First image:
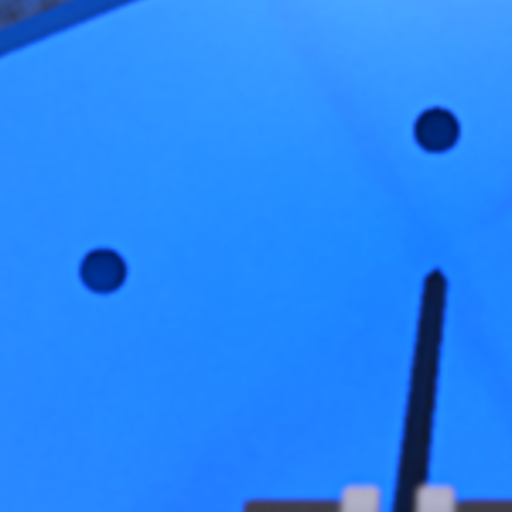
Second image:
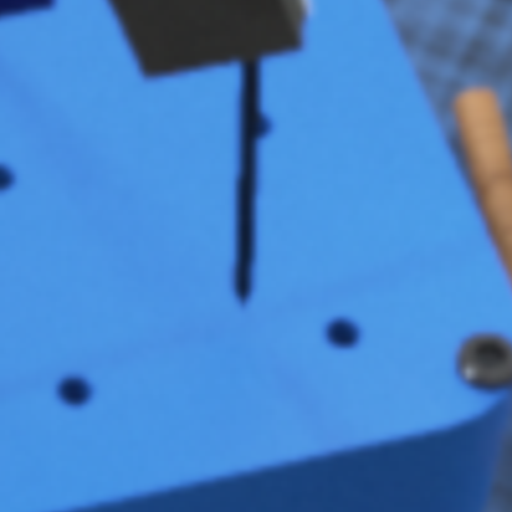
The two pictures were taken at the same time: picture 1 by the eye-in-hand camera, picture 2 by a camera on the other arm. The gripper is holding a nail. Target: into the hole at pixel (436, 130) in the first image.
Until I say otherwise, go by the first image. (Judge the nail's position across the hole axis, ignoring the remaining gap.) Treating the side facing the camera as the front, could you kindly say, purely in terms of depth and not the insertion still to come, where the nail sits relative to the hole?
Behind it
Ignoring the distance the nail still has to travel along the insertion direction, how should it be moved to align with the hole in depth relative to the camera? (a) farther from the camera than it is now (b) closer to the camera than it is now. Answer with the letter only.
b
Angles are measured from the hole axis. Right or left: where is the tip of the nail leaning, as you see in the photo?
right
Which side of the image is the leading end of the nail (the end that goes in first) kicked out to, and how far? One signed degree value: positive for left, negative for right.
-3.6°
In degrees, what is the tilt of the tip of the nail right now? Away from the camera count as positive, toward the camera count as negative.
-4.1°
